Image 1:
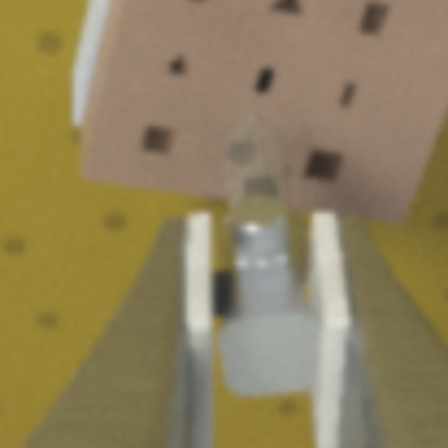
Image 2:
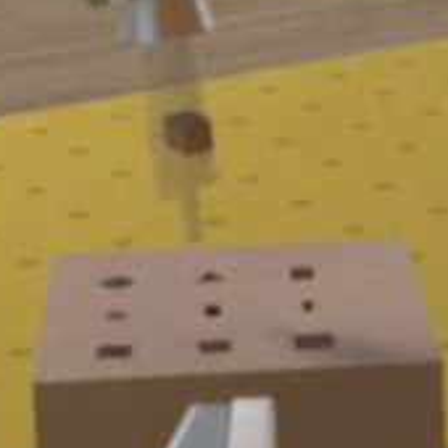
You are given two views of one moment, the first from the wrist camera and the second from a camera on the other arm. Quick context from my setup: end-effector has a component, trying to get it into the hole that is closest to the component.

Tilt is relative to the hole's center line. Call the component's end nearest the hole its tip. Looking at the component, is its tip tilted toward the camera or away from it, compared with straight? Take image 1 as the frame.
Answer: away
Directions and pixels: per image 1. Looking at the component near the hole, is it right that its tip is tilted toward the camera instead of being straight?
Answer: No
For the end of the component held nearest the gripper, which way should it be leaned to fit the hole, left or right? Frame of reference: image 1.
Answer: right
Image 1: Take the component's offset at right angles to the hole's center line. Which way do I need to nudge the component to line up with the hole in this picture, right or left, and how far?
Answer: Right, 2.3 mm
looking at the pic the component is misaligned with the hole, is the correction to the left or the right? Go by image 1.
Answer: to the right
